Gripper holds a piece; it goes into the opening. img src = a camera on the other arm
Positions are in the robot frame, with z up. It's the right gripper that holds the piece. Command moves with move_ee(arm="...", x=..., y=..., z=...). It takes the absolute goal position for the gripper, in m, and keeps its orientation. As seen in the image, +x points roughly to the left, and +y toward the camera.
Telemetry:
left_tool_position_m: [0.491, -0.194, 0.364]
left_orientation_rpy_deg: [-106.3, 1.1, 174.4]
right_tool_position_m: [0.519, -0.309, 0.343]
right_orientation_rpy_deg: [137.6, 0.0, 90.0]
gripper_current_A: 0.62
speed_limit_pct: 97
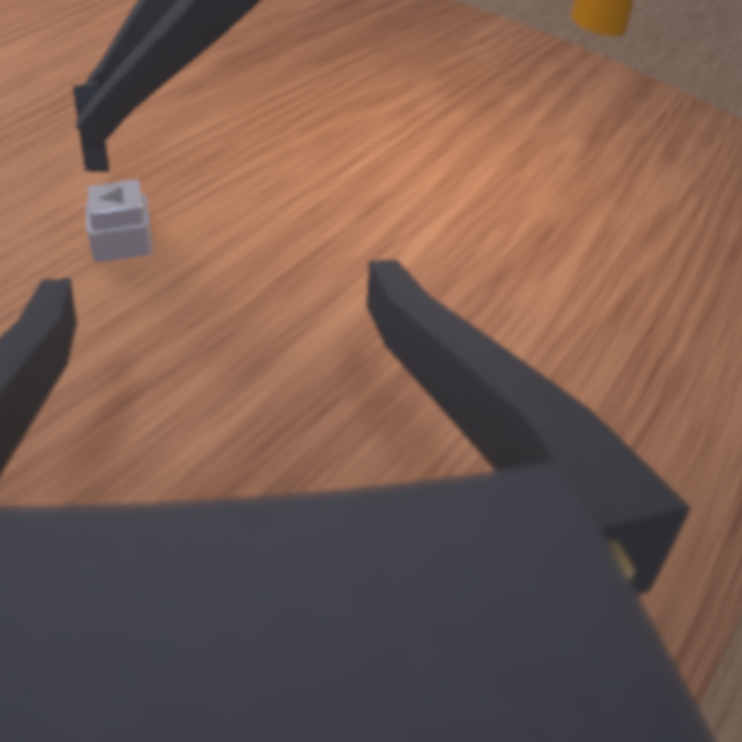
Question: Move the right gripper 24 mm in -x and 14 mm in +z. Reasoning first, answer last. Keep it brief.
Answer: Now at [0.519, -0.309, 0.343]
Move by [-0.024, 0.000, 0.014]
x: 0.519 - 0.024 = 0.495
y: -0.309 + 0.000 = -0.309
z: 0.343 + 0.014 = 0.357
So: move_ee(arm="right", x=0.495, y=-0.309, z=0.357)
